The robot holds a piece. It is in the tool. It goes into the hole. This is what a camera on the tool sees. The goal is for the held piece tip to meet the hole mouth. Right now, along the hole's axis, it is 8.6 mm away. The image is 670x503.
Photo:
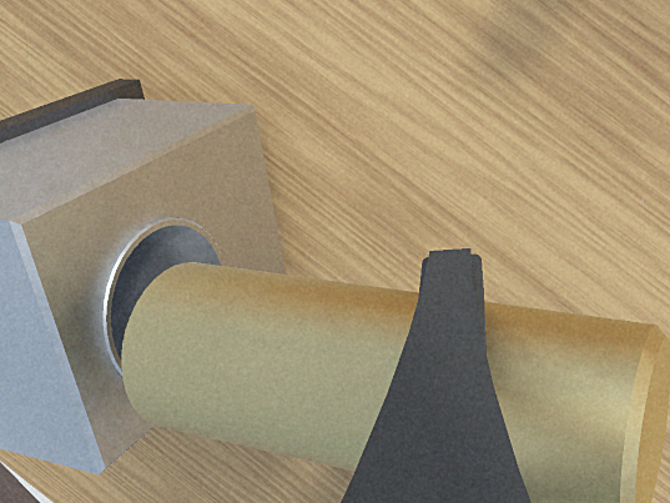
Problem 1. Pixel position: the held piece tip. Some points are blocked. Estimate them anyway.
(177, 343)

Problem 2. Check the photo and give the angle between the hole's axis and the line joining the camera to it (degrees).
49 degrees

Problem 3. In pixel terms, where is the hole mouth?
(172, 304)

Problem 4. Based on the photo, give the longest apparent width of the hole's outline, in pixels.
160 px

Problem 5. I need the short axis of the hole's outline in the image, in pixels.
110 px

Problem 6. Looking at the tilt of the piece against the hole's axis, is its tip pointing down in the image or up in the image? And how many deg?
0 degrees

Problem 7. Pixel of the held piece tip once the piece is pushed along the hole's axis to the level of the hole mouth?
(141, 336)

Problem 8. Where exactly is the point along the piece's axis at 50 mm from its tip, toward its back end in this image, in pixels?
(416, 386)

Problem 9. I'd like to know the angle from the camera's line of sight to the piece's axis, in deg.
50 degrees

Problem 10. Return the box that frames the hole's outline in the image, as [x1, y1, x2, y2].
[110, 225, 224, 384]

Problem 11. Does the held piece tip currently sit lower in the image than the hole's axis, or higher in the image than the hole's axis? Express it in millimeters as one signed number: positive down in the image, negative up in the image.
7

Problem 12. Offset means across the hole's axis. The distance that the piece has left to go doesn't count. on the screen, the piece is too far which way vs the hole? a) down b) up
a

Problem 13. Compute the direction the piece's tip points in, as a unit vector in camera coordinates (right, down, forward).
[-0.92, -0.12, 0.36]

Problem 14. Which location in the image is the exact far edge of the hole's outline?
(221, 314)

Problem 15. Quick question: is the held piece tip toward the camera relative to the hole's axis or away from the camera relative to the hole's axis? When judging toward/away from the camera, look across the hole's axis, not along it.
toward

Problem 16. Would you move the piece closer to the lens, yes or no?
No
